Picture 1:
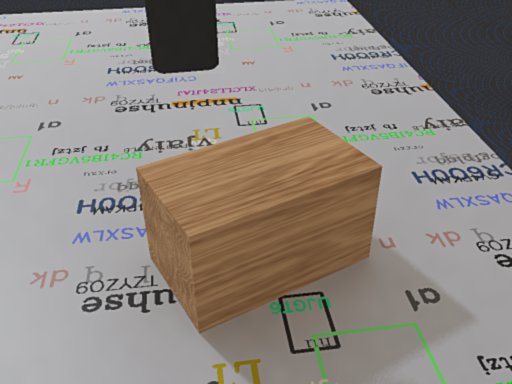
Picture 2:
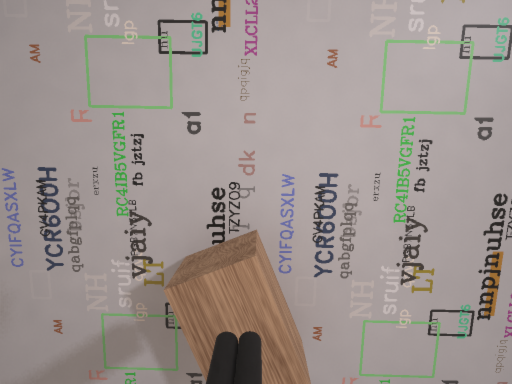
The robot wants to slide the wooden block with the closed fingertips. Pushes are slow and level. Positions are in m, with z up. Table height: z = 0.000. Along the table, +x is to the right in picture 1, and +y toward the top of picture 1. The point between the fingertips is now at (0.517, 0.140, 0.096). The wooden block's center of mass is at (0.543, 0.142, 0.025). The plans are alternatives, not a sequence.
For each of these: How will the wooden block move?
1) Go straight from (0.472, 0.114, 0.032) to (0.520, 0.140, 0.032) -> It slides, and turns clockwise by about 10° (seen from above).
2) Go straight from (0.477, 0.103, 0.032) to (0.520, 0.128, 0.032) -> It slides along with almost no turn.
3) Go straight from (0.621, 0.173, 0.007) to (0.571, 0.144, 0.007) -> It slides, and turns clockwise by about 10° (seen from above).
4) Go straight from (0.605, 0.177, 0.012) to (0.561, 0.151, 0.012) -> It slides along with almost no turn.
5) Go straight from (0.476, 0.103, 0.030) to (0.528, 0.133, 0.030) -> It slides along with almost no turn.
